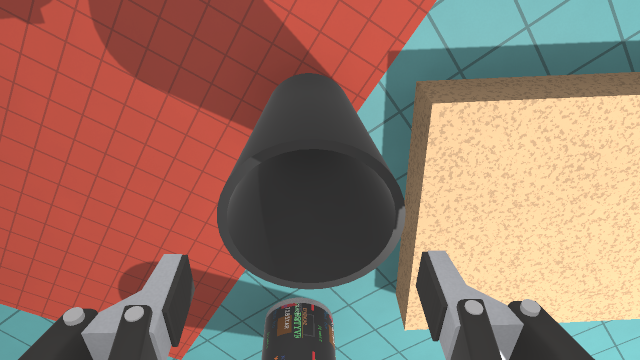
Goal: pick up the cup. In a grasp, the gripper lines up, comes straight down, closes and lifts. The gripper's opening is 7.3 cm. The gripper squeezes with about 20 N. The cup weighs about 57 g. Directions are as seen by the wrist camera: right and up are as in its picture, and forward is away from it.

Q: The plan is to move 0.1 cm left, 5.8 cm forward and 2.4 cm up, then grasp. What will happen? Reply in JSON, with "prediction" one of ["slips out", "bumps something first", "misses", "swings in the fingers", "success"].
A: {"prediction": "success"}

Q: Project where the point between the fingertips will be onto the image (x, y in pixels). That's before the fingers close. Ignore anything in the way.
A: [309, 191]

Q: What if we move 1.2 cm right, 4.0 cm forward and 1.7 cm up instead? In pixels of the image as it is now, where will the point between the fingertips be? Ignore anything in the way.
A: [338, 207]

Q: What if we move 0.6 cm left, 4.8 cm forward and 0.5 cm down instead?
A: [297, 258]

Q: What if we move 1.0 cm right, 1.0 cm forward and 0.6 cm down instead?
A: [337, 282]

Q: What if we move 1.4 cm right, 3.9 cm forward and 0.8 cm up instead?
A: [341, 231]

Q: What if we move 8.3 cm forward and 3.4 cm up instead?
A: [311, 171]

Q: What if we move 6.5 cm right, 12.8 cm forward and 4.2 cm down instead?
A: [415, 291]

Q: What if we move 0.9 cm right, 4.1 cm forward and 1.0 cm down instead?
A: [330, 273]
